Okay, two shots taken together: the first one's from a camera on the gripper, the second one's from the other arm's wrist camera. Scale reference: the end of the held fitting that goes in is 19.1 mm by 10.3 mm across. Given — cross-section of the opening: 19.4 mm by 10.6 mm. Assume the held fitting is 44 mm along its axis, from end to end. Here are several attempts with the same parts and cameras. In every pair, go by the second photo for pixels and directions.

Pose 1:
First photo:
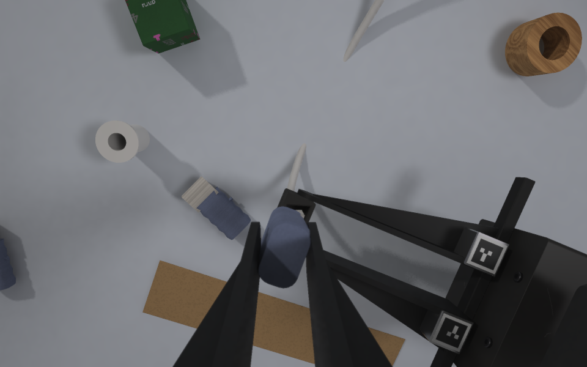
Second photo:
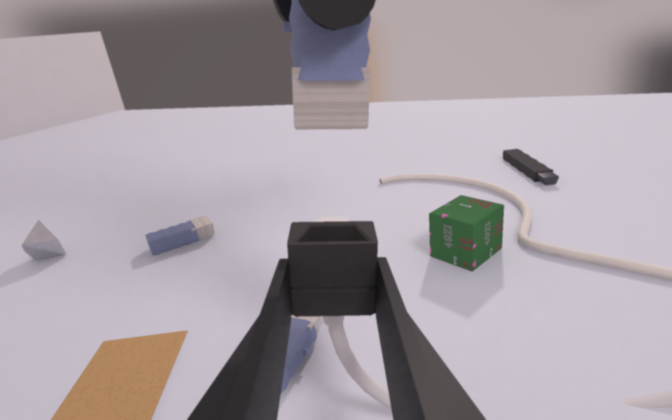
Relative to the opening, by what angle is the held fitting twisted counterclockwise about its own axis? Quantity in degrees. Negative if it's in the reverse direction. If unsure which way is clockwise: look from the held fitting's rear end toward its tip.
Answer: 2
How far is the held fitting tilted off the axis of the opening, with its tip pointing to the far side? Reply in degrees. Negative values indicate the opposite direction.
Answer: -2
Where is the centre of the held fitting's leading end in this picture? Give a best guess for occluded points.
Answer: [330, 126]

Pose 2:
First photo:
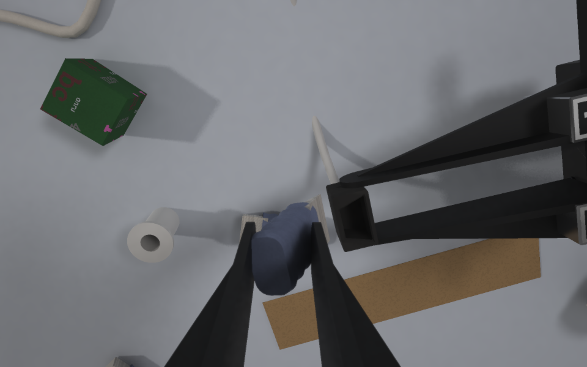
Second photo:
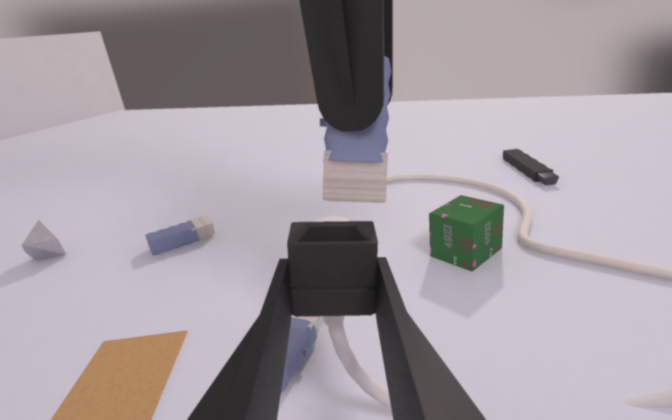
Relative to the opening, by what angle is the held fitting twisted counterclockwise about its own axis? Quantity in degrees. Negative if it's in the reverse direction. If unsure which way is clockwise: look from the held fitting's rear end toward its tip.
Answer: -1
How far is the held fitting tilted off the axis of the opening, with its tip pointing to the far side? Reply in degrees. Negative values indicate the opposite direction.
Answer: -22
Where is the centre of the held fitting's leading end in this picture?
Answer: [353, 202]

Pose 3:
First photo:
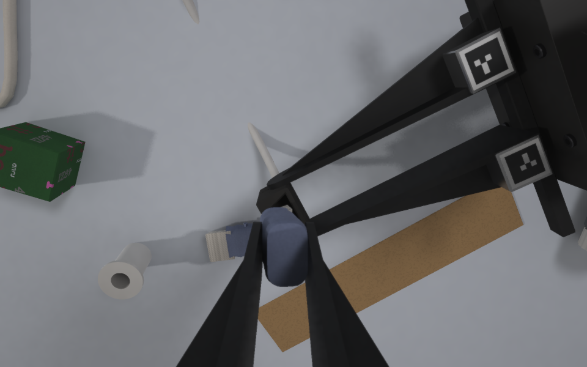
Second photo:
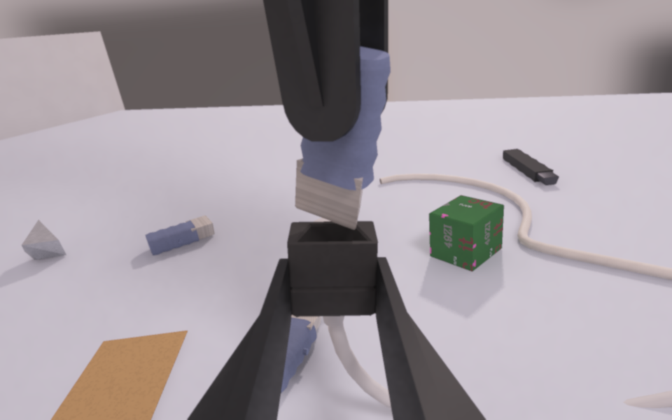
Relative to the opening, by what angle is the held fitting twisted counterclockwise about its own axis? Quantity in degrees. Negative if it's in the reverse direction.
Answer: -28
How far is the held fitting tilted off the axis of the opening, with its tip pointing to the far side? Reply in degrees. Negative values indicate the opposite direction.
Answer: 10
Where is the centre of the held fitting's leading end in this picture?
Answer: [333, 210]

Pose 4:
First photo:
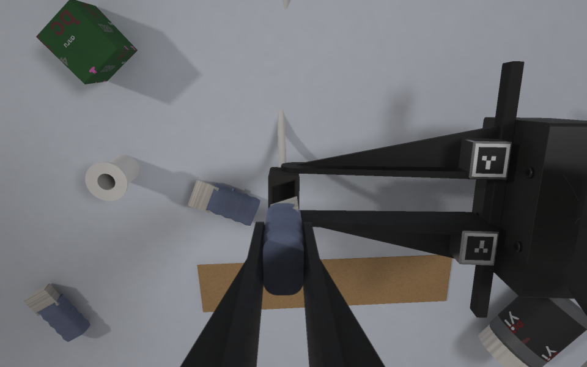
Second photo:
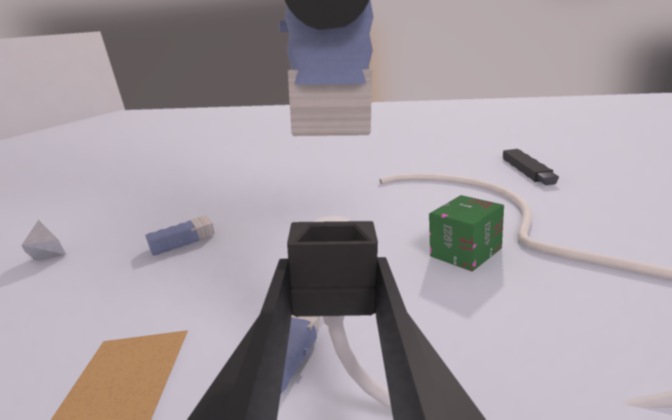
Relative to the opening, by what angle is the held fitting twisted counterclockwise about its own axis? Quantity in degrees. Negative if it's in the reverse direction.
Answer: 0
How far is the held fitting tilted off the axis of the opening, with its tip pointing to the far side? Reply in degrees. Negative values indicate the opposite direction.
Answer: 0
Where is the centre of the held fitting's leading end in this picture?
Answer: [331, 131]

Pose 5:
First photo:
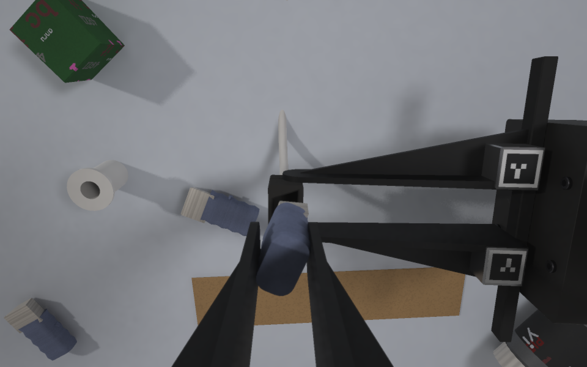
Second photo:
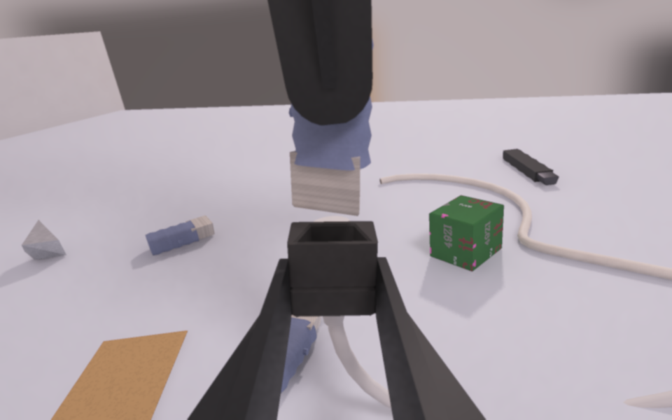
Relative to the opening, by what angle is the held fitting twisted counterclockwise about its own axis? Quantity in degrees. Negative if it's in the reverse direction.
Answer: -23
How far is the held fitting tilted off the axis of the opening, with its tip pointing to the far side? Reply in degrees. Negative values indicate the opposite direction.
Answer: -1
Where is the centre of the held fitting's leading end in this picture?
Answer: [332, 205]
